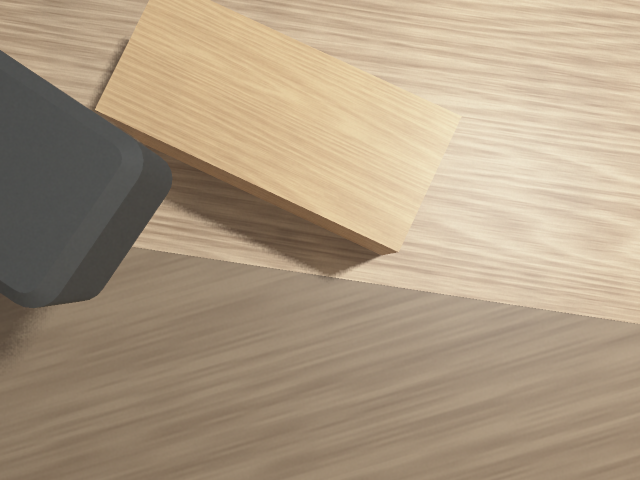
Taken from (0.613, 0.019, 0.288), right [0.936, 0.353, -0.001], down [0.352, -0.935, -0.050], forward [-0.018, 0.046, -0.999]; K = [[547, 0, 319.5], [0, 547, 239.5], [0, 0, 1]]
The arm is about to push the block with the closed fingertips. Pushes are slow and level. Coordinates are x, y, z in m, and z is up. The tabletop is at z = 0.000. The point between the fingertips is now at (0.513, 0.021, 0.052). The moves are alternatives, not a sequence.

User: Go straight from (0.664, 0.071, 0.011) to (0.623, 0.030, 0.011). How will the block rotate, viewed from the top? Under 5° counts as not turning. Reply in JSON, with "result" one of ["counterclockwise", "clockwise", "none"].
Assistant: {"result": "clockwise"}

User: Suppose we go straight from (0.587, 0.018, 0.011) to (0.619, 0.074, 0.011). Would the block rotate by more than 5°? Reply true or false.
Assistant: true

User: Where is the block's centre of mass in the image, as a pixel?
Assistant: (283, 131)

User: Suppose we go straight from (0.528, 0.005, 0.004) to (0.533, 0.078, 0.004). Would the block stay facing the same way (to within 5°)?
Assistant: No

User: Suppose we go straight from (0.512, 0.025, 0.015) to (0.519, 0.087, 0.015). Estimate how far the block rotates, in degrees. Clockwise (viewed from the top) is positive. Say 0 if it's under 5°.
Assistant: 29

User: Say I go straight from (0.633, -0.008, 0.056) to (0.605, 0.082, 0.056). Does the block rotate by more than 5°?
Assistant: Yes

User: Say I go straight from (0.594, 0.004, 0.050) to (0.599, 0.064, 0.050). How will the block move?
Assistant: It slides, and turns counterclockwise by about 20° (seen from above).

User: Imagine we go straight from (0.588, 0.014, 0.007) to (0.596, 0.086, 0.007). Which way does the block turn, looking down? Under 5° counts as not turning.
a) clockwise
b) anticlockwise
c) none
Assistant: b

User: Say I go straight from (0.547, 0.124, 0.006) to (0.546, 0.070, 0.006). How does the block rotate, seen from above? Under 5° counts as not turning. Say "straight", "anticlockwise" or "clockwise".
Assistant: anticlockwise
